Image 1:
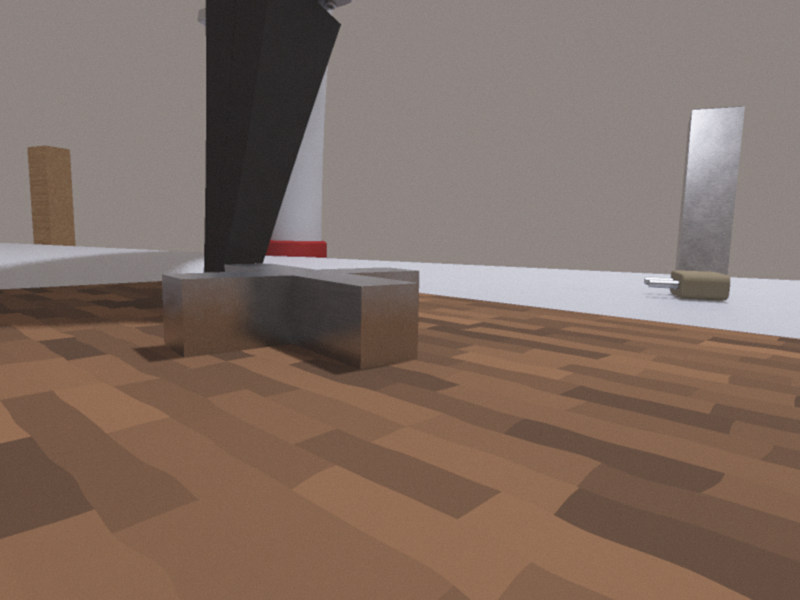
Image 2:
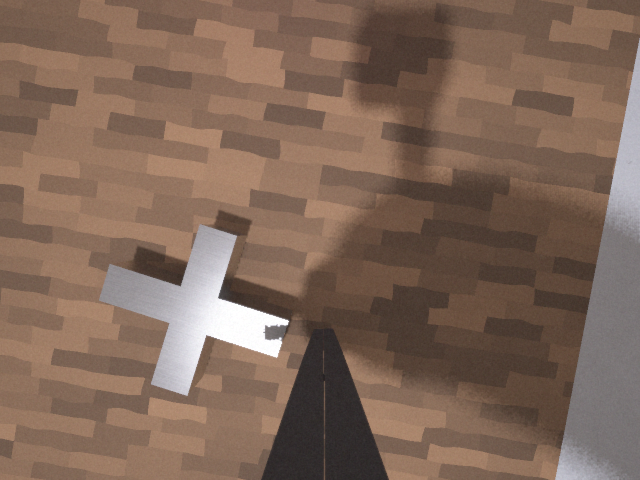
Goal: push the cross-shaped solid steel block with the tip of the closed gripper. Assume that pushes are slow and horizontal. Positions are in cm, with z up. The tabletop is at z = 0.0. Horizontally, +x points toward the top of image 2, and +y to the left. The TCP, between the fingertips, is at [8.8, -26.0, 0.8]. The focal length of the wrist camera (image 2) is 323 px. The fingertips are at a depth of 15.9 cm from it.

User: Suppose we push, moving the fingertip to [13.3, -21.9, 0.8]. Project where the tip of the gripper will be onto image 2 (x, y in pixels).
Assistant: [240, 252]

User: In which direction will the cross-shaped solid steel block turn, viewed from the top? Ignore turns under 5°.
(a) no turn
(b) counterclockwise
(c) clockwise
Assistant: b

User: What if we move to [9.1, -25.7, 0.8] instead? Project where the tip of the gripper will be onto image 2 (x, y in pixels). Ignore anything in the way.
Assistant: [317, 337]

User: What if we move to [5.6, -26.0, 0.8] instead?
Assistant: [323, 407]

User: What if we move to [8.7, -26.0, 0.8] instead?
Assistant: [323, 346]
